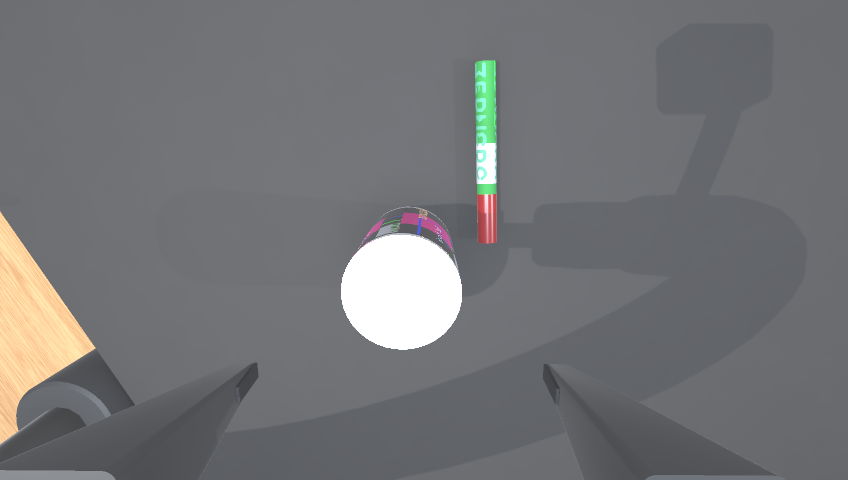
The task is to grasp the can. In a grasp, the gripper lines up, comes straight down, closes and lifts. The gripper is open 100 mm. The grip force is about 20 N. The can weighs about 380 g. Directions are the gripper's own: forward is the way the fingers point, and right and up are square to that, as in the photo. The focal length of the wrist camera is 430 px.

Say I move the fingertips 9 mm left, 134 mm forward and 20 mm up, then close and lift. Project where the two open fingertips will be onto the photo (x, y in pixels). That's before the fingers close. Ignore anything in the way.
(321, 233) and (477, 233)

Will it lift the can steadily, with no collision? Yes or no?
No

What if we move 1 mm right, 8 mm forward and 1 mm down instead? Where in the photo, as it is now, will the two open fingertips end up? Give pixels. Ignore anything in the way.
(270, 360) and (541, 361)

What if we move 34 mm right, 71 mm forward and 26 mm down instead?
(378, 344) and (570, 345)

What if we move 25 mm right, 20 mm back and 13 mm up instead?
(311, 366) and (648, 367)

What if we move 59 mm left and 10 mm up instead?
(86, 343) and (372, 344)

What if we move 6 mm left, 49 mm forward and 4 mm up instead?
(285, 306) and (502, 307)

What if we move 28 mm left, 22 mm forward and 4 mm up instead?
(208, 330) and (458, 331)

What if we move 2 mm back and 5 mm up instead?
(254, 359) and (545, 360)

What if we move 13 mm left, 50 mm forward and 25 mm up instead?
(268, 262) and (488, 262)
